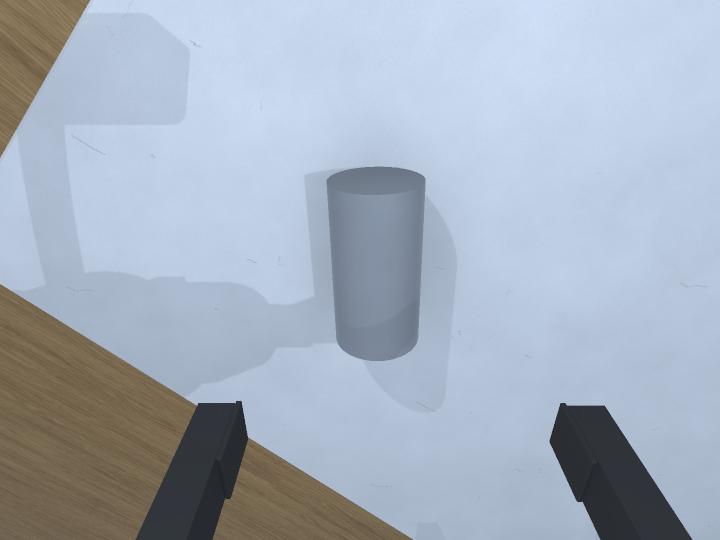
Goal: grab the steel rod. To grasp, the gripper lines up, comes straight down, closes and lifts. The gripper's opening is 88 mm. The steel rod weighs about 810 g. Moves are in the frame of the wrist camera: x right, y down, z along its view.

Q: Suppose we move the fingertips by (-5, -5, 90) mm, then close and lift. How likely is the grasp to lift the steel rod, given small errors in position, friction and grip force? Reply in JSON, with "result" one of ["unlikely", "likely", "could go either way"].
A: {"result": "unlikely"}

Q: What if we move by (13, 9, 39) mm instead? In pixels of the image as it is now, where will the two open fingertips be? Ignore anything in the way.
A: (307, 406) and (541, 407)

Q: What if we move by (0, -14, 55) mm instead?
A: (280, 339) and (494, 340)
